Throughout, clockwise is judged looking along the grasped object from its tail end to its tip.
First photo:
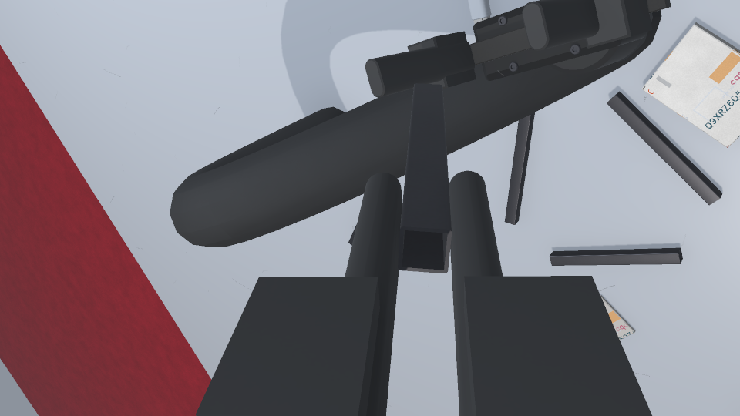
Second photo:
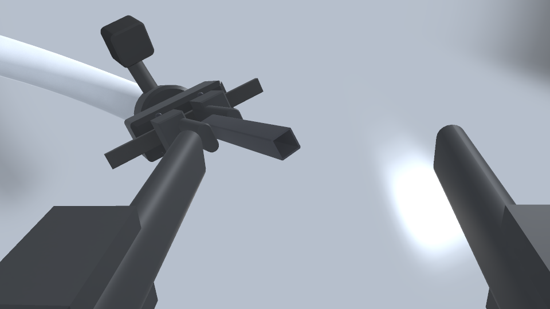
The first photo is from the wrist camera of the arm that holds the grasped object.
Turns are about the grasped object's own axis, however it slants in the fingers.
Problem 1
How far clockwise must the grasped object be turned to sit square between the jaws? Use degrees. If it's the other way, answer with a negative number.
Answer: -5
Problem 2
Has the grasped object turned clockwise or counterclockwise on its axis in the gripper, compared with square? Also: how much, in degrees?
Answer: 5 deg clockwise
